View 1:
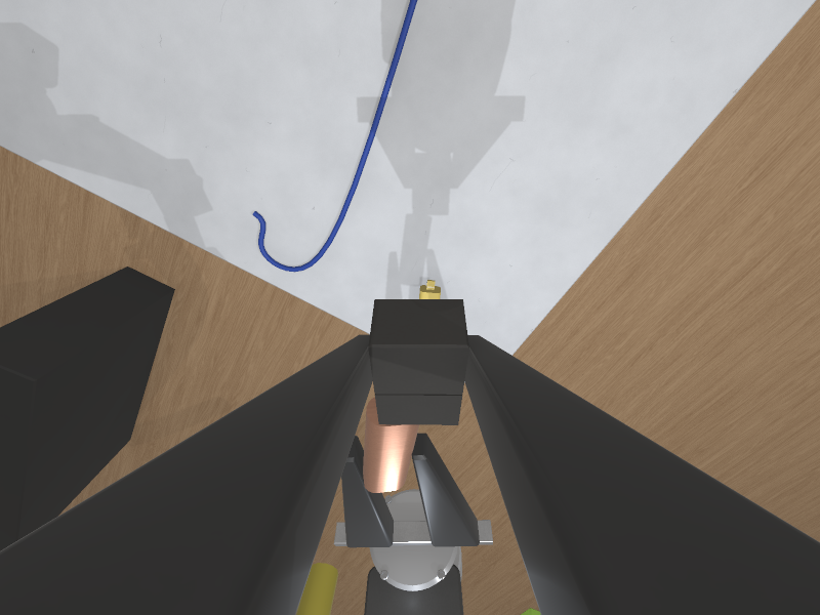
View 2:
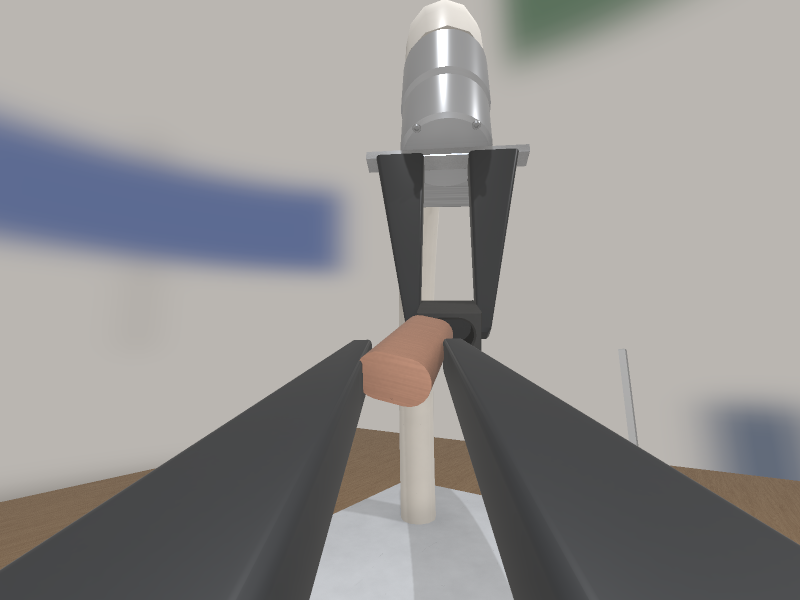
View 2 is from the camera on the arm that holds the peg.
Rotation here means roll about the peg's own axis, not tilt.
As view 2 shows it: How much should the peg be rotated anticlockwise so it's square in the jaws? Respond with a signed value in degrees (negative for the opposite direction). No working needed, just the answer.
11
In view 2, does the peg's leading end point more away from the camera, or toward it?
away
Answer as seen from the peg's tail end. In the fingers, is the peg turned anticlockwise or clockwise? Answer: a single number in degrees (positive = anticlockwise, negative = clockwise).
-11
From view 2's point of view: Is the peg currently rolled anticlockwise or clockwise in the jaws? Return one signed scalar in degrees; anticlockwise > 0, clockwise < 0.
-11
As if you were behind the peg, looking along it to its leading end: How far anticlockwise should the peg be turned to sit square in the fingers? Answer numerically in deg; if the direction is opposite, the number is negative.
11
